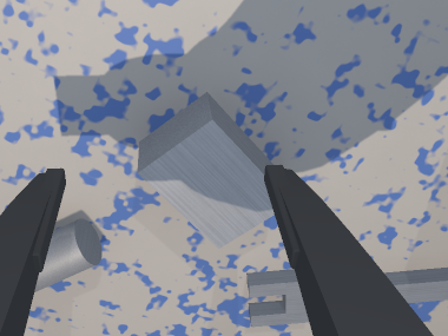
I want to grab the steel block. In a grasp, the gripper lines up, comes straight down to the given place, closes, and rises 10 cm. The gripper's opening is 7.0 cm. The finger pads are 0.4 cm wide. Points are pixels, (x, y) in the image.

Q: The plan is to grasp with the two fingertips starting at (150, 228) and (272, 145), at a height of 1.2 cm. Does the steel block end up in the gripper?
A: Yes
